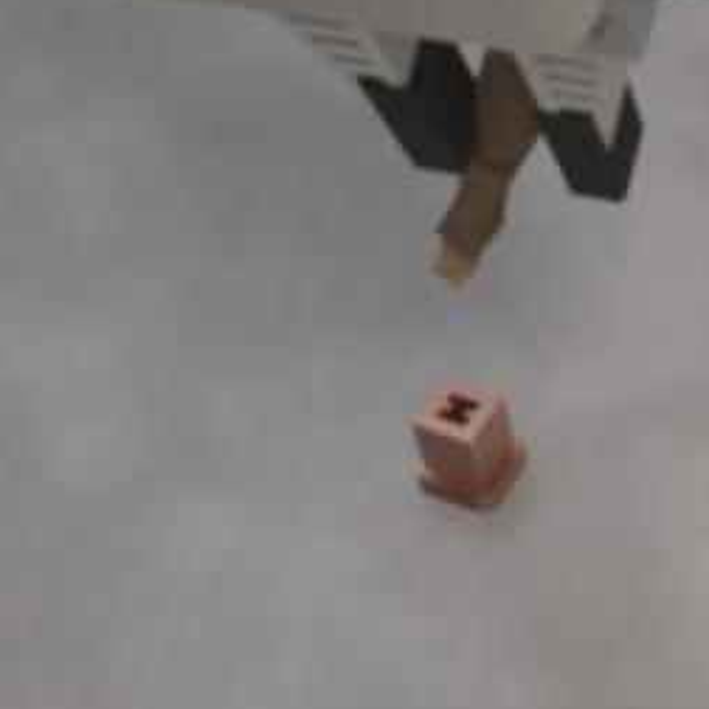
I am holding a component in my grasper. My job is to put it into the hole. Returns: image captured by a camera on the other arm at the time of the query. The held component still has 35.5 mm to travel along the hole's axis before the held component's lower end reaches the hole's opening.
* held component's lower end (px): (453, 272)
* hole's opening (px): (457, 409)
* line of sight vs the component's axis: 40°
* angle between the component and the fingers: 33°
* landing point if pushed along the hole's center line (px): (486, 410)
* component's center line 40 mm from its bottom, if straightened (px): (406, 73)

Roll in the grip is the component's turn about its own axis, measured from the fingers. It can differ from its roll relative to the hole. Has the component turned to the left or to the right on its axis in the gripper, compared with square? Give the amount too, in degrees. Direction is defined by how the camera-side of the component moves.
Hard to tell from this view: somewhere between 30° left and 1° right. I'd look again from closer, or from another side.

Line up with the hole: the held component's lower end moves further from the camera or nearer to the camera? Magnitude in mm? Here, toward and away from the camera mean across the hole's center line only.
further, 2 mm

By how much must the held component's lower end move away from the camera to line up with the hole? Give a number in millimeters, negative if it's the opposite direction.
2

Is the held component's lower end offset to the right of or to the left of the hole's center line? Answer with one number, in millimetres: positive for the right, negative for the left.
5

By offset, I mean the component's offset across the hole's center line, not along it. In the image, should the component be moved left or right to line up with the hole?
Left

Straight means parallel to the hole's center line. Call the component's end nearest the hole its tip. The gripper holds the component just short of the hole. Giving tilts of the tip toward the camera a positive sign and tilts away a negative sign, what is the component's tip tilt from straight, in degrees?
-14°

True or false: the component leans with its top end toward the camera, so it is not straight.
True

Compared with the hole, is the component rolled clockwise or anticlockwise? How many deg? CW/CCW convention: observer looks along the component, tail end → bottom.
Hard to tell from this view: probably between 23° clockwise and 8° anticlockwise. A closer look or another angle would help.

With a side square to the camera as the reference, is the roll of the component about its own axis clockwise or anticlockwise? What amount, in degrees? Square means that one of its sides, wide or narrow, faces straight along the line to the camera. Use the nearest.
Hard to tell from this view: probably between 25° clockwise and 6° anticlockwise. I'd look again from closer, or from another side.
